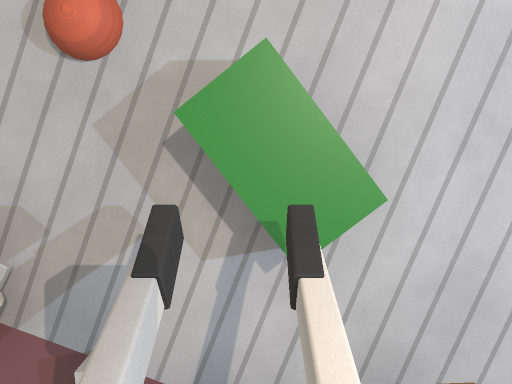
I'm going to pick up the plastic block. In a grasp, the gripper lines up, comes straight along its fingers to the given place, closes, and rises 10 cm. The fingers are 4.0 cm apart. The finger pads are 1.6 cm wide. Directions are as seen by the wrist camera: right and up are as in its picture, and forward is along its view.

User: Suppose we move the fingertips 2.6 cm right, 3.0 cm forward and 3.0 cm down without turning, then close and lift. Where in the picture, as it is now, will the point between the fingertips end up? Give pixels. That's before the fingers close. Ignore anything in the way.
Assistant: [295, 281]

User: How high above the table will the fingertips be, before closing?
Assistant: 4.1 cm

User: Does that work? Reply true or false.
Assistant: false

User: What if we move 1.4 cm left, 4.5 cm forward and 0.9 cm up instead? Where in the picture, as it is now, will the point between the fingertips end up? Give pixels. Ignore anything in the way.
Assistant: [211, 197]

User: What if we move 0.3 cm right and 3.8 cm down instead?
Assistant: [243, 322]
